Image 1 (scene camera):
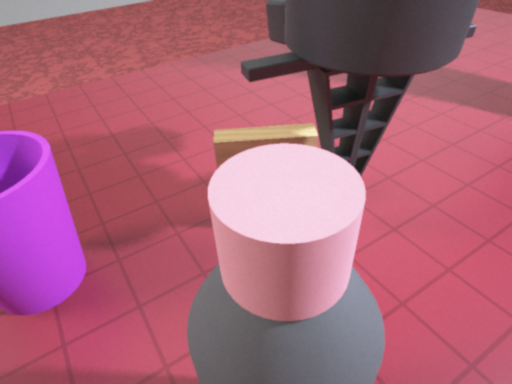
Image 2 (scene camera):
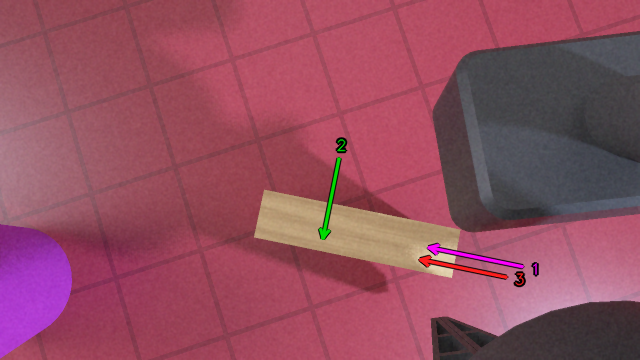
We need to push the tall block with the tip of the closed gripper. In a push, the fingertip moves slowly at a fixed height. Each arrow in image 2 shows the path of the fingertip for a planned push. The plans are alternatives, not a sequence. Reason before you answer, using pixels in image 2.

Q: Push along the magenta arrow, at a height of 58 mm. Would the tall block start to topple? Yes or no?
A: Center of mass: (350, 229)
Path: (522, 266) to (429, 247)
The push is 58 mm up, and the edge of the base is 34 mm past the center of mass.
Tipping takes table friction over about 0.6, and most tables have less.
Answer: No

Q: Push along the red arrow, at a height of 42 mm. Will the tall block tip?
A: Center of mass: (350, 229)
Path: (505, 277) to (420, 259)
The push is 42 mm up, and the edge of the base is 34 mm past the center of mass.
Tipping takes table friction over about 0.8, and most tables have less.
Answer: No
